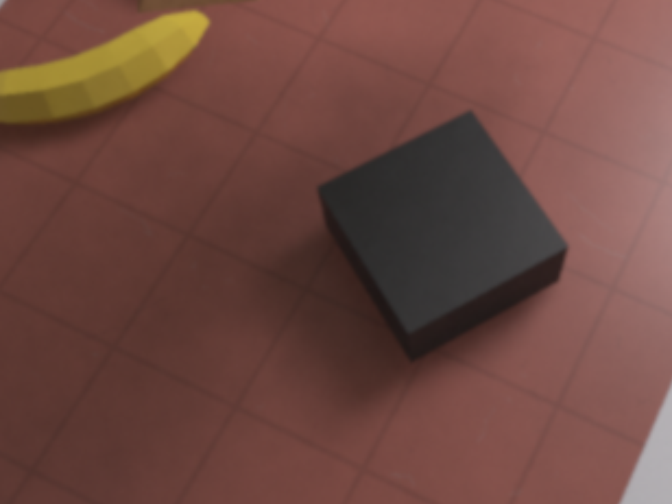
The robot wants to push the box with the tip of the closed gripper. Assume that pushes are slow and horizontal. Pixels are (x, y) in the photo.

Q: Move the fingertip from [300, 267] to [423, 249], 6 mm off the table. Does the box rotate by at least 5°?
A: No.
